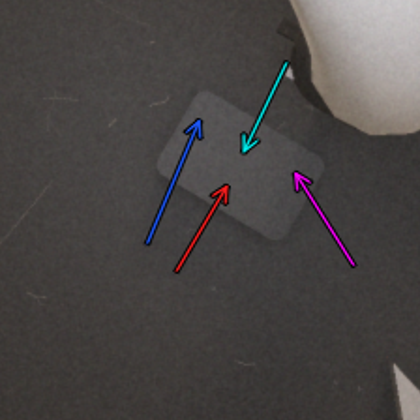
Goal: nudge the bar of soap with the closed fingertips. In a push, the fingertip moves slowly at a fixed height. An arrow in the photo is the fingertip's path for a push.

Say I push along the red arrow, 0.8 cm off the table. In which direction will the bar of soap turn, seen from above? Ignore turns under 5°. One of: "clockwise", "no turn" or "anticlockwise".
no turn
